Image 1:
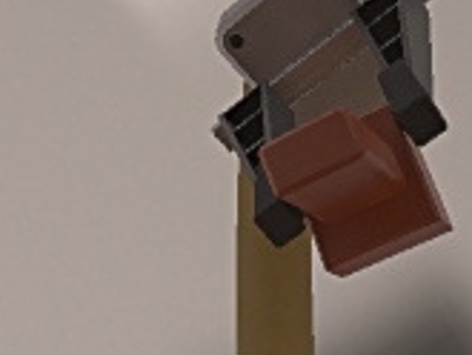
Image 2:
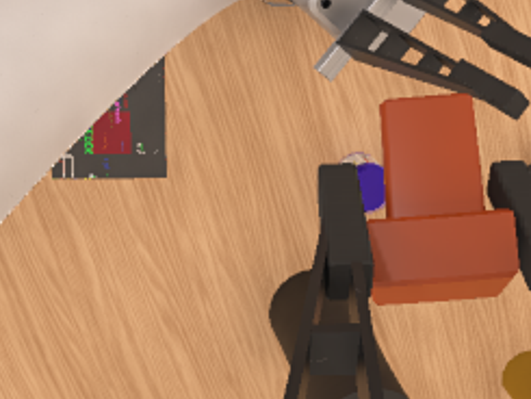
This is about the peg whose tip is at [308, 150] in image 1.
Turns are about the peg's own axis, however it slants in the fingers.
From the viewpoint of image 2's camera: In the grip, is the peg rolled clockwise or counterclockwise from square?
counterclockwise
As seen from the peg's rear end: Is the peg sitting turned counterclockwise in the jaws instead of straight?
yes
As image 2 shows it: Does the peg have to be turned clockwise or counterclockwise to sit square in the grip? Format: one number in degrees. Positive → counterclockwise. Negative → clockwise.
-10
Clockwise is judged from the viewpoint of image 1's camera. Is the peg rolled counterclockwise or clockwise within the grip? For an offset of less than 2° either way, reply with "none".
clockwise
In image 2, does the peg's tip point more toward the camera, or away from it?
away
